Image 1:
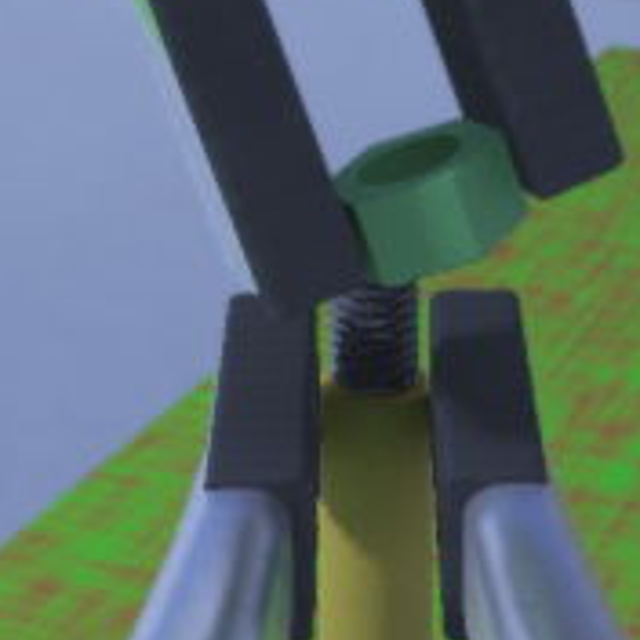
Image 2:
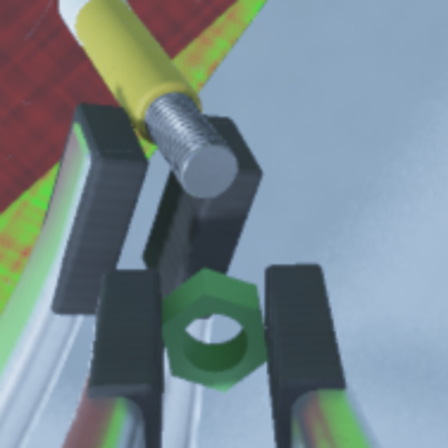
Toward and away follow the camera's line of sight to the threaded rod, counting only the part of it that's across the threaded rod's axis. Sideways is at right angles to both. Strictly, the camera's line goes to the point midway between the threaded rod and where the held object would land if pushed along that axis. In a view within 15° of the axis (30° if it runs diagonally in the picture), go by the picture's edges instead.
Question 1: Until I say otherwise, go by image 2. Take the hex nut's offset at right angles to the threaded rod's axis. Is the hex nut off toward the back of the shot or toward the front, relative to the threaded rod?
Toward the back

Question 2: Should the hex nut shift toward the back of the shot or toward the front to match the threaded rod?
Toward the front

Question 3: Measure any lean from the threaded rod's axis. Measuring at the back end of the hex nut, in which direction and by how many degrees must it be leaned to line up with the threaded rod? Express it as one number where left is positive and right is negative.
-14°

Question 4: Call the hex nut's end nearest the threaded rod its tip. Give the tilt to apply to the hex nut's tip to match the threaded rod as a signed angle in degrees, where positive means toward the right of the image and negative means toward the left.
-14°

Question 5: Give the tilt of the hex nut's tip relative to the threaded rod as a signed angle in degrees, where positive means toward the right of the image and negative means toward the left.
+14°

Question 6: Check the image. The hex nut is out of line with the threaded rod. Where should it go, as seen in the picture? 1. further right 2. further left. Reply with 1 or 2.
1

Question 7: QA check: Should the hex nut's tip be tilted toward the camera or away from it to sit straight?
The tip should be tilted 13° toward the camera.

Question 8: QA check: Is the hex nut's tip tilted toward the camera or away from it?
The tip is tilted 13° away from the camera.
